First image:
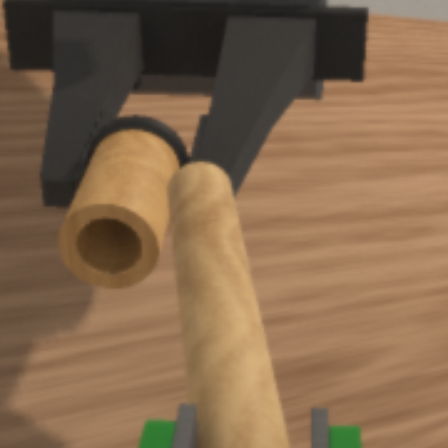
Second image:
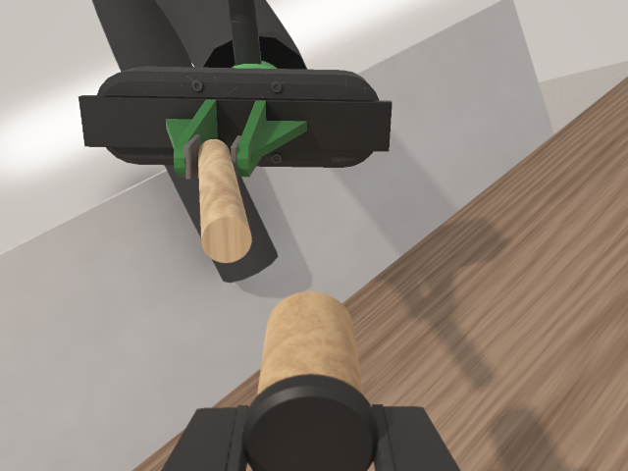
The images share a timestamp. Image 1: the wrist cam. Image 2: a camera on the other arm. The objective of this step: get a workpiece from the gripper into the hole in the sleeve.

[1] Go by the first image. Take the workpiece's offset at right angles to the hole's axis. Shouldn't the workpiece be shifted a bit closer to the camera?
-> No

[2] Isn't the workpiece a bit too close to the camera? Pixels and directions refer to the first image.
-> Yes

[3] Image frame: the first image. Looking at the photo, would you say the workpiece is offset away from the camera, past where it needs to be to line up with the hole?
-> No

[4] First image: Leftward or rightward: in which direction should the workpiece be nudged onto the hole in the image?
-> Leftward

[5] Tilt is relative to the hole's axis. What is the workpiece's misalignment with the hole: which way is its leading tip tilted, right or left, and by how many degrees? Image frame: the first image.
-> Left, 10 degrees

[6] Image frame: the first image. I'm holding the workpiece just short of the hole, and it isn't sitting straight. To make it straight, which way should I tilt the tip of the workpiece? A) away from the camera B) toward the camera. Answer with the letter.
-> B
